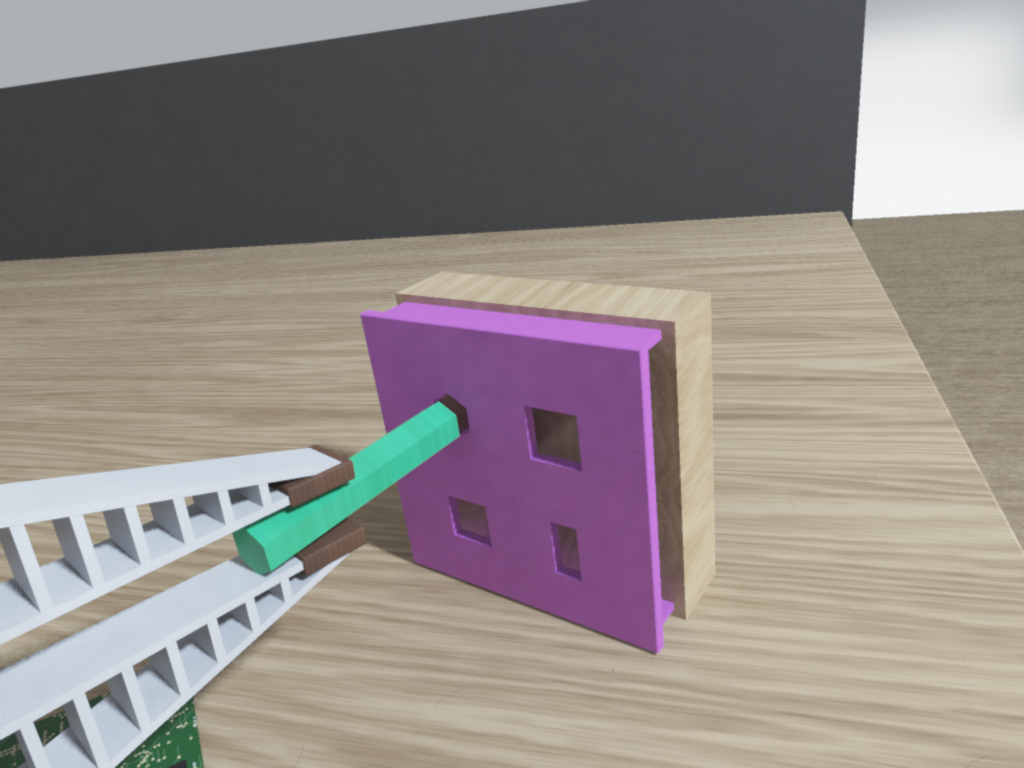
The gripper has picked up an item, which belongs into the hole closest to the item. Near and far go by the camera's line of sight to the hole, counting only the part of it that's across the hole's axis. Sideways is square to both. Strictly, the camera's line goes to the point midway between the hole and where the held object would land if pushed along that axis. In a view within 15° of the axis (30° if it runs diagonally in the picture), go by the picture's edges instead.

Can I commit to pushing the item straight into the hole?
Yes. It's lined up and straight, so push it straight in.

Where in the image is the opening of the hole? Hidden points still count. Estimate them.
(450, 416)

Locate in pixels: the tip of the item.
(442, 422)

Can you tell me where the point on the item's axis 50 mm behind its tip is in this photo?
(339, 492)

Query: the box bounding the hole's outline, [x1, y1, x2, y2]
[434, 396, 467, 435]

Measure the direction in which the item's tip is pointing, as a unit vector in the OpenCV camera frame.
[0.56, -0.40, 0.72]

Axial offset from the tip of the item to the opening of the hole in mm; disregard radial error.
4.7 mm

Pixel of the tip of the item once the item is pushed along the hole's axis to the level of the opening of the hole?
(450, 416)

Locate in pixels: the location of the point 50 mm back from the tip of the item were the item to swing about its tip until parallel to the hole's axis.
(339, 492)
